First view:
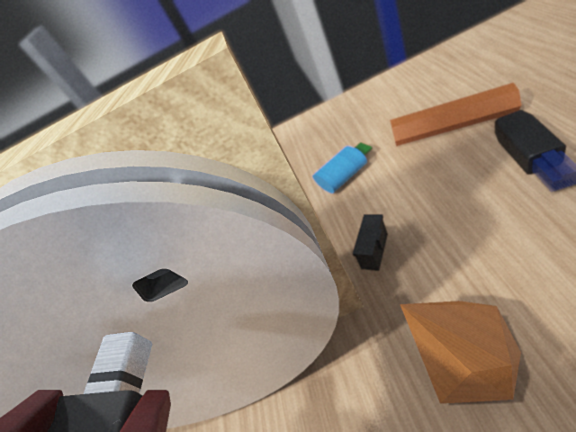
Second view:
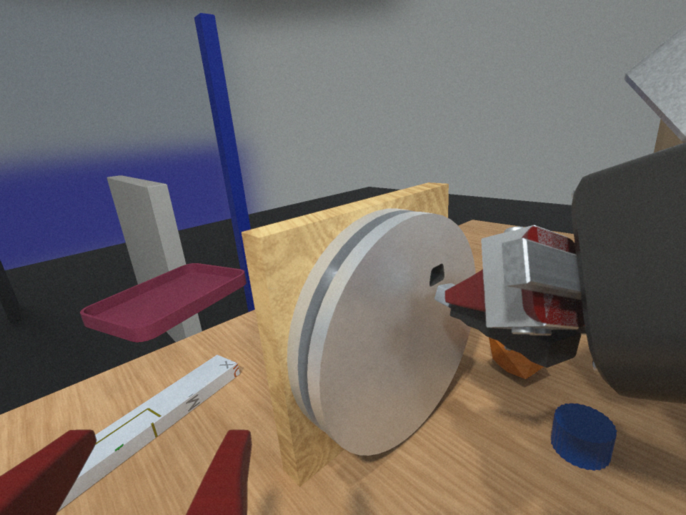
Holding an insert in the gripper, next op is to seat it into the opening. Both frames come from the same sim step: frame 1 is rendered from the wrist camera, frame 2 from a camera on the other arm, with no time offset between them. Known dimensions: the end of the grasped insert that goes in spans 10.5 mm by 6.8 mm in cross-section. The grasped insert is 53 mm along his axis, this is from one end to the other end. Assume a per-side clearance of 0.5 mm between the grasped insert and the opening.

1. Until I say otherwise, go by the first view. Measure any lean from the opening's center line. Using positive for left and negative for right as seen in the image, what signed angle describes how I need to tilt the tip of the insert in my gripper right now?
10.7°

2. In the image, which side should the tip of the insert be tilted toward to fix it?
Left

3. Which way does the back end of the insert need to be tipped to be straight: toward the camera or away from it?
The back end needs to be tipped toward the camera.

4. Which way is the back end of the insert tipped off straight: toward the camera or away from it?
The back end is tipped away from the camera.

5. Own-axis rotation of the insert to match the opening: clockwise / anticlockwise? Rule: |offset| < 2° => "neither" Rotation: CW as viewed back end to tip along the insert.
anticlockwise

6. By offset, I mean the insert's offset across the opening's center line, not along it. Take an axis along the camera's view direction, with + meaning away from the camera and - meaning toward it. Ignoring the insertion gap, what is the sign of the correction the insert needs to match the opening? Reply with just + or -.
-

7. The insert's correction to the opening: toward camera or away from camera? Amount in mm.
Toward camera, 7.8 mm.
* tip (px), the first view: (126, 339)
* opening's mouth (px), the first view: (158, 284)
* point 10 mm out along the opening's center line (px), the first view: (157, 319)
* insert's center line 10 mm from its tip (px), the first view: (112, 384)
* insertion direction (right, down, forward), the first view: [-0.23, -0.64, 0.73]
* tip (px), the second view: (443, 291)
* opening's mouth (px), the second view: (437, 274)
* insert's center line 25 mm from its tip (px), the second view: (491, 314)
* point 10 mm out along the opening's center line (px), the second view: (456, 279)
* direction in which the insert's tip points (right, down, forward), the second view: [-0.48, -0.27, 0.84]
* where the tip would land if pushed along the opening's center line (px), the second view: (424, 285)
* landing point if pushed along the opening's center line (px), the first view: (130, 304)

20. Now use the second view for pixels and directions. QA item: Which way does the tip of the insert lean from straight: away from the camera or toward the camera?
The tip leans 12.6° away from the camera.

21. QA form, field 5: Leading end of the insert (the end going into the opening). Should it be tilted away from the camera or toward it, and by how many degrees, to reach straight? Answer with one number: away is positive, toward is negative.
-12.6°
